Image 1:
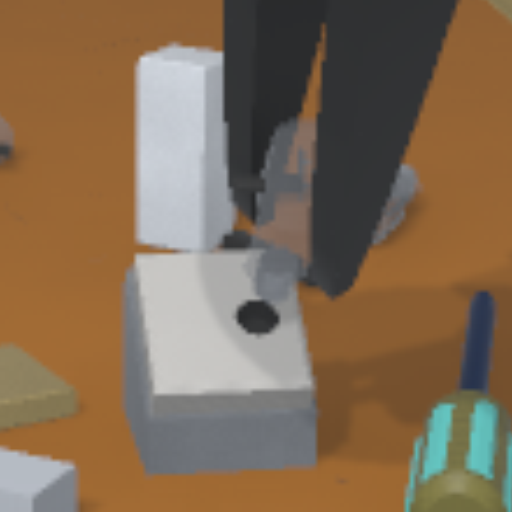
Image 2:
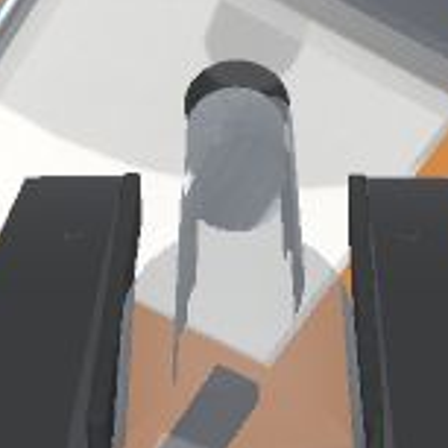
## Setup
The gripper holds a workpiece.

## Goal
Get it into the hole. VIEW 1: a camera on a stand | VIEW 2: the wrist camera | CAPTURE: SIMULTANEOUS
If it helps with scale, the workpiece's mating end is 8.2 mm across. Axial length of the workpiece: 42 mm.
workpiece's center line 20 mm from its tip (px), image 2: [237, 272]
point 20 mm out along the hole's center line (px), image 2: [231, 248]
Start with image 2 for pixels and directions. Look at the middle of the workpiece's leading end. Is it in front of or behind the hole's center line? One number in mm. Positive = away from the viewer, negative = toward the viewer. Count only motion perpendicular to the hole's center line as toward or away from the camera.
-2.6
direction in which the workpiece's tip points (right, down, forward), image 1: [-0.11, 0.52, 0.85]
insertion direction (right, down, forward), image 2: [0.00, -0.36, 0.93]
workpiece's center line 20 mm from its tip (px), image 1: [289, 224]
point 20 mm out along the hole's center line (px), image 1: [269, 254]
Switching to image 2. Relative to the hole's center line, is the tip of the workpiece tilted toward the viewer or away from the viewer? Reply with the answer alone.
away
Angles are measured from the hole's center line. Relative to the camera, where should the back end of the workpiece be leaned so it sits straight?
Away from the camera
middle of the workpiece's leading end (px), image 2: [235, 128]
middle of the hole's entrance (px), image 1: [257, 317]
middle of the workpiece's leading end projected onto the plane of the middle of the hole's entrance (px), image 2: [237, 80]
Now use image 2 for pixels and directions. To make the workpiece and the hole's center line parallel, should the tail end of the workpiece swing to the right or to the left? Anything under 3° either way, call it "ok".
ok
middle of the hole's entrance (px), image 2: [237, 106]
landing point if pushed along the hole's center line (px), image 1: [266, 312]
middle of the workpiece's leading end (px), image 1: [271, 289]
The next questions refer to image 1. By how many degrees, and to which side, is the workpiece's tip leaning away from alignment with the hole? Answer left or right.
3 degrees, left
